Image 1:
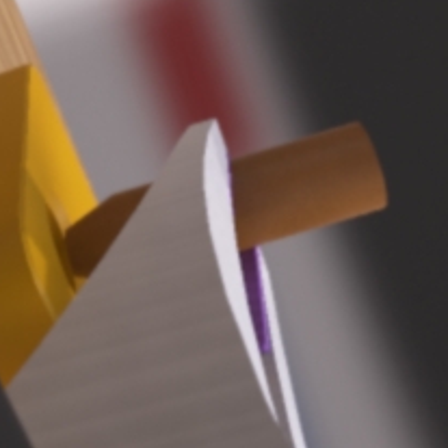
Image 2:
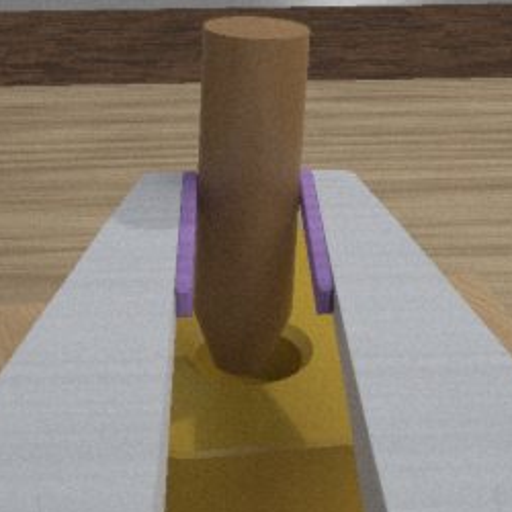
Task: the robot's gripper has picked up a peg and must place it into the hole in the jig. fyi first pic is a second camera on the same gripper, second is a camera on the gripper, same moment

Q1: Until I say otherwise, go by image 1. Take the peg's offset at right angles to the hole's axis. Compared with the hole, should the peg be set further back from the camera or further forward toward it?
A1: Further back

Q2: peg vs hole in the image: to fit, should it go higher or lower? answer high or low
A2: high

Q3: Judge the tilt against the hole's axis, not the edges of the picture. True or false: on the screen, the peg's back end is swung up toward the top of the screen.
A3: False
